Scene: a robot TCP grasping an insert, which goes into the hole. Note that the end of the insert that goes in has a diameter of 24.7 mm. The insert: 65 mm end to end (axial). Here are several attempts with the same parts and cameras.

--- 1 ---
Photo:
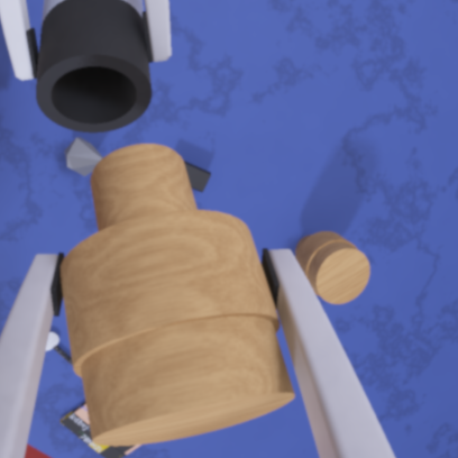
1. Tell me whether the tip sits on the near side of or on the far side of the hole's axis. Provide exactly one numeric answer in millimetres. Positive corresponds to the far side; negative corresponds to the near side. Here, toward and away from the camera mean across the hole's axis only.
-0.4
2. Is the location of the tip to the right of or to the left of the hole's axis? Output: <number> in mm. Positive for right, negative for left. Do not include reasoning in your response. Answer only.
10.8
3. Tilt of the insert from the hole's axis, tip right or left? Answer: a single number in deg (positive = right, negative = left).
-6.8
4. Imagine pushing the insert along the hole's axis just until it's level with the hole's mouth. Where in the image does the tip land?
[131, 94]
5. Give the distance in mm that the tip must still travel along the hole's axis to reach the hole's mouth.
27.1 mm

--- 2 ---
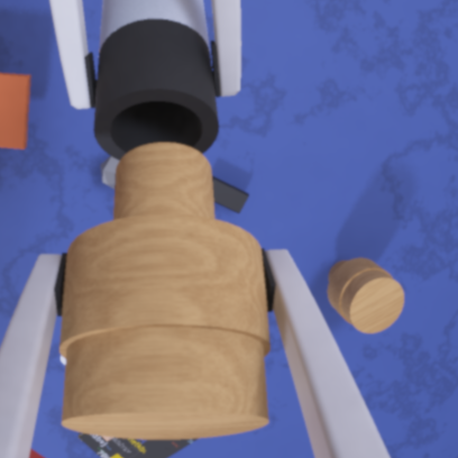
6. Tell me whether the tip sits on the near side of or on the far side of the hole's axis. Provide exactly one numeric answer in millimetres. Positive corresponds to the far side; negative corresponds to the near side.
1.8
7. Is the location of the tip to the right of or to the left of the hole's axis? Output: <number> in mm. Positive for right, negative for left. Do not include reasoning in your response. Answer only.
1.6
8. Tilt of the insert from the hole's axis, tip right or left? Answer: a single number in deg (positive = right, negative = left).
1.1
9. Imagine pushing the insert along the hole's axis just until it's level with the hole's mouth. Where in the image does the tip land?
[162, 135]
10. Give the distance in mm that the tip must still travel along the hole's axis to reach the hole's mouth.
11.2 mm

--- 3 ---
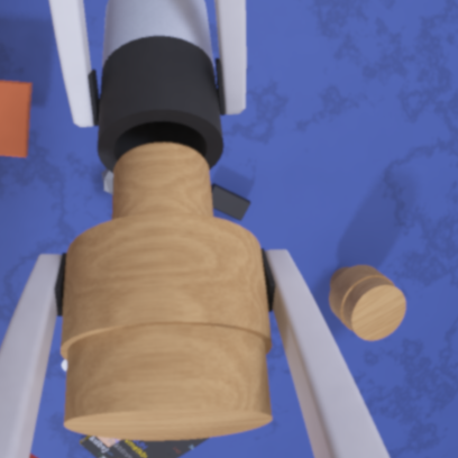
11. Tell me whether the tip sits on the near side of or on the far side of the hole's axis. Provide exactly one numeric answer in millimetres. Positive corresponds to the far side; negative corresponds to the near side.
0.0
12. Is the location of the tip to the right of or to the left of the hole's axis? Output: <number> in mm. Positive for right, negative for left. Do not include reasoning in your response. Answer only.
0.0
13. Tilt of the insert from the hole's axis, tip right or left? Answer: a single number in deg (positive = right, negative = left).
0.0
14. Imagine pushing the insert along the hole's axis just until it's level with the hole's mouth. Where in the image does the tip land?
[160, 150]
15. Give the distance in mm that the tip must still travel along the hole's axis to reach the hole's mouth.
6.3 mm

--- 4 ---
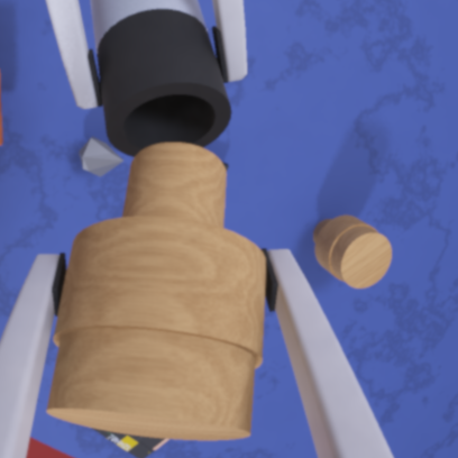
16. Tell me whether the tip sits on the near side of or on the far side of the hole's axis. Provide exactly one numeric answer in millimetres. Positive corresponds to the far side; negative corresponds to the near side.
3.4
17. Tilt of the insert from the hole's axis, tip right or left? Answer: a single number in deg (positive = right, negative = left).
15.2
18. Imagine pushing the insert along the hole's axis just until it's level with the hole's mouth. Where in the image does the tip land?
[170, 131]
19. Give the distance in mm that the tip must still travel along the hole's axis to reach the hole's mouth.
11.9 mm

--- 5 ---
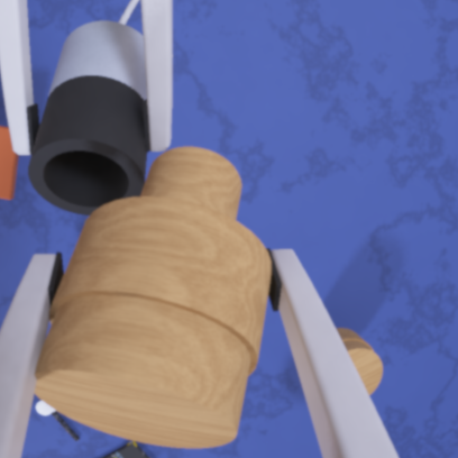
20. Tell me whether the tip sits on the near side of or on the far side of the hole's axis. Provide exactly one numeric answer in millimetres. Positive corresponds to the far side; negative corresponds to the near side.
-12.2
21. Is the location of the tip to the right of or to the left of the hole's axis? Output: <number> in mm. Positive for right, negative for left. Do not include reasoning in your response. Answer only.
30.0
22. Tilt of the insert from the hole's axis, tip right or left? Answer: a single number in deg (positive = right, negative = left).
10.7
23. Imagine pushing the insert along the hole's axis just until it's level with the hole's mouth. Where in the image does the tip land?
[195, 161]
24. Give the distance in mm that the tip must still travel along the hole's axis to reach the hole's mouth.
5.9 mm

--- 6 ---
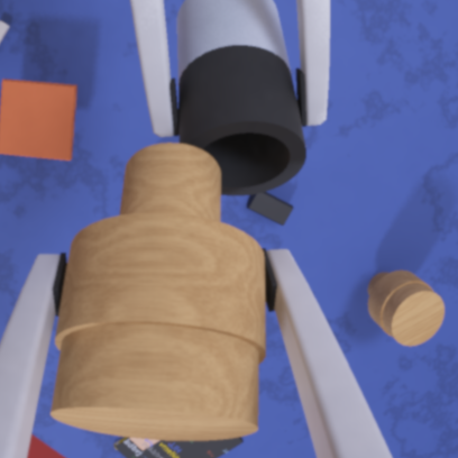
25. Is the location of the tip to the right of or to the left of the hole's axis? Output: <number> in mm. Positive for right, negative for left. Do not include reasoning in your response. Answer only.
-18.4
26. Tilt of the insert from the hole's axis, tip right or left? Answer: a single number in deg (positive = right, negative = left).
3.3
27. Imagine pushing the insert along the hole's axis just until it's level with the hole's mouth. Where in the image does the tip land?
[173, 162]
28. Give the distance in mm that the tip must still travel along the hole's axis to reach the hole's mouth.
2.6 mm

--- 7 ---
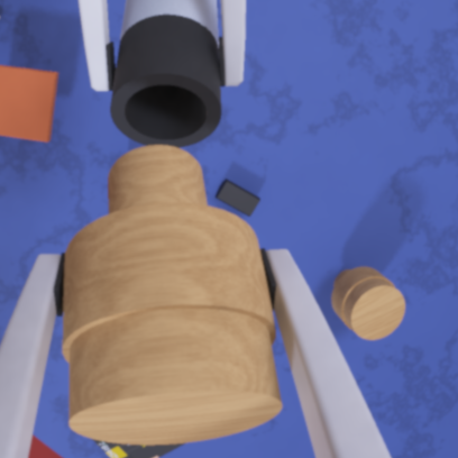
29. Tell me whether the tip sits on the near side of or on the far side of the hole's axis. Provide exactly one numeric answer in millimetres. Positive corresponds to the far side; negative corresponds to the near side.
-6.0
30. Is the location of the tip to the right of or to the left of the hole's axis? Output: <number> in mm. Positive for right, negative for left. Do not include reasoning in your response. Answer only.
-2.0
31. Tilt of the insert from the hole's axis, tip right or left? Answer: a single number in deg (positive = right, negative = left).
-6.7
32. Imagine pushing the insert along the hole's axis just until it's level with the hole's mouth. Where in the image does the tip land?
[159, 99]
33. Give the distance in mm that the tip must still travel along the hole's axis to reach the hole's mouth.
27.2 mm

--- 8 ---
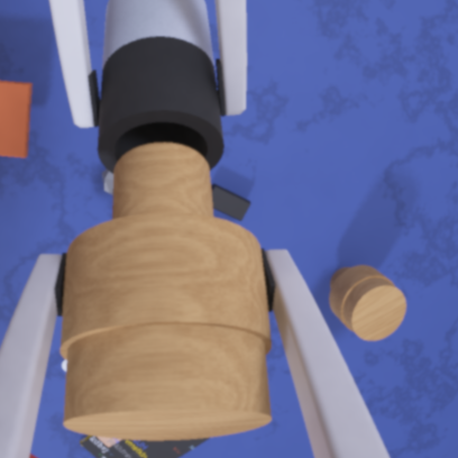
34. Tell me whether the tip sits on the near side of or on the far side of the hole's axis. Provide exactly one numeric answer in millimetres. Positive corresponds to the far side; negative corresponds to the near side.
0.0
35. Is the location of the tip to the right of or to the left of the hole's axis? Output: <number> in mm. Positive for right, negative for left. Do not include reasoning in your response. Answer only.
0.0
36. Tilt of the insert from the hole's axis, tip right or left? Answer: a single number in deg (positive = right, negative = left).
0.2
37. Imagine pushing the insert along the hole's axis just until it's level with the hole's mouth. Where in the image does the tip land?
[161, 151]
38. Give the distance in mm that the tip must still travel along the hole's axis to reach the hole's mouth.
6.0 mm
